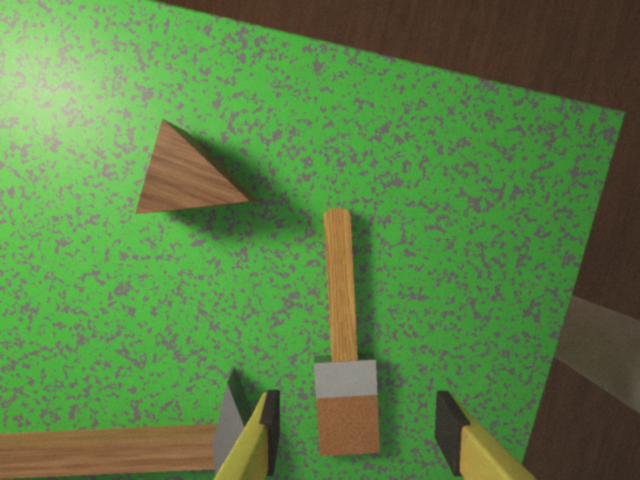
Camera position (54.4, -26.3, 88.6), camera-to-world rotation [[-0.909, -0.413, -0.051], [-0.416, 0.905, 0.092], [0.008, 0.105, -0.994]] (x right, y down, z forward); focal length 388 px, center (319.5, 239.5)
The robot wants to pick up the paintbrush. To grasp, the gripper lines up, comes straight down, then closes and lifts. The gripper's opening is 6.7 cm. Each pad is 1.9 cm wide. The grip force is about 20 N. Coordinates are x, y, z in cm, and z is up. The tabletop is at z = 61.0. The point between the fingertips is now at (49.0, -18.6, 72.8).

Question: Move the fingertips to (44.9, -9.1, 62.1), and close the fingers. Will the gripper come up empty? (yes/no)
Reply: yes

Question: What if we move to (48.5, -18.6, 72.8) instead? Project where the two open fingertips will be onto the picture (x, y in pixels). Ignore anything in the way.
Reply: (289, 417) and (444, 418)

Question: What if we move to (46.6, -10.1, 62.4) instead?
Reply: (275, 449) and (368, 449)

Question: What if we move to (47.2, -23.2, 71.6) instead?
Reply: (359, 326) and (506, 327)

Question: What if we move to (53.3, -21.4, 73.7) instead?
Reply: (207, 322) and (377, 323)
